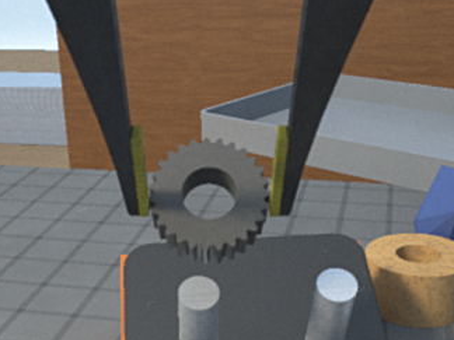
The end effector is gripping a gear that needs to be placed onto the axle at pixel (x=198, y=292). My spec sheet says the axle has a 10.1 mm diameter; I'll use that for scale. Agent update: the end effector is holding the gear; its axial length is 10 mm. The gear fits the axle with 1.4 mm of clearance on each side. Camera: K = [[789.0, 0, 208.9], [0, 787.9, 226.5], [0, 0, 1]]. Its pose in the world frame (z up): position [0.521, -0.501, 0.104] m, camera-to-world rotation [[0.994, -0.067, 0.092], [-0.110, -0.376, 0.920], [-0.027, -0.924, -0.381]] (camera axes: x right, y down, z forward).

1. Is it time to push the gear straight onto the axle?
Not yet. Tilt the gear's back end 20.0 deg further from the camera, pivoting on its leading end. Move the gear 2.3 mm to the left and 14.3 mm nearer to the camera. Then push it straight on.
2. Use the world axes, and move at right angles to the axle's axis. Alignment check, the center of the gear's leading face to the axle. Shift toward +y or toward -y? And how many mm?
12.2 mm -y
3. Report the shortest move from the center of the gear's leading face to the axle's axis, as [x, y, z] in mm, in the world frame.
[-3.9, -12.2, -6.6]
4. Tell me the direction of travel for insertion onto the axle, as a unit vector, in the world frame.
[0.02, 0.47, -0.88]
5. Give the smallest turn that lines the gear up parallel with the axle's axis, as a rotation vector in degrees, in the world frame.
[-20, 3, 1]
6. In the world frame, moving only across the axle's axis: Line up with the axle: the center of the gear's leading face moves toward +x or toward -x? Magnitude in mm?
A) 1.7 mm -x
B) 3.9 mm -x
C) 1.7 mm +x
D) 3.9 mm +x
B
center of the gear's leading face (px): (209, 208)
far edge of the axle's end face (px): (199, 276)
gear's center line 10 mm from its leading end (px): (209, 193)
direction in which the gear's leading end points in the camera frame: [0.00, 0.34, 0.94]
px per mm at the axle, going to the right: 4.1
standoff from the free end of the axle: 15.2 mm
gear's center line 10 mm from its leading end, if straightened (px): (209, 180)
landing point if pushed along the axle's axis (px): (208, 247)
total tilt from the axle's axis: 20.0 deg
